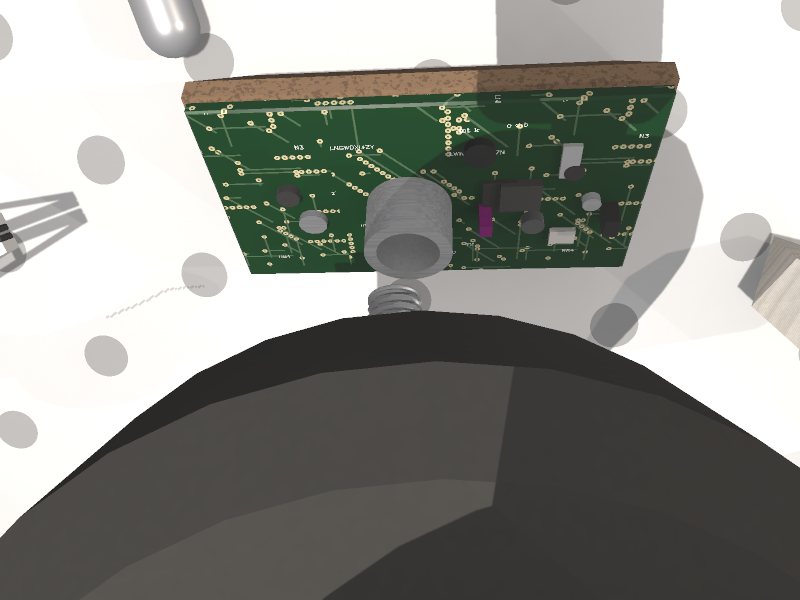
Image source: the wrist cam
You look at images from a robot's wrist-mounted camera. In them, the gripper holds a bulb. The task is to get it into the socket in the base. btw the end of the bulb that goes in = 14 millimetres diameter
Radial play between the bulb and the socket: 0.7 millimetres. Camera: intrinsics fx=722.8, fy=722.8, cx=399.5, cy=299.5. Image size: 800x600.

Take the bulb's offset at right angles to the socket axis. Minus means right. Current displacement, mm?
3 mm
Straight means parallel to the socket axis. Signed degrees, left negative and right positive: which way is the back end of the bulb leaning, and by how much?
+5°
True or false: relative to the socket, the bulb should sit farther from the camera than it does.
False
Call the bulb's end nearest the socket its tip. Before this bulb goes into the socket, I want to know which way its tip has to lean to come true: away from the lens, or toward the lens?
Away from the lens
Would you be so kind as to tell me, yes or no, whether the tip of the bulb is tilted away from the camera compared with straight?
No
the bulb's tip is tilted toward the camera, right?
yes
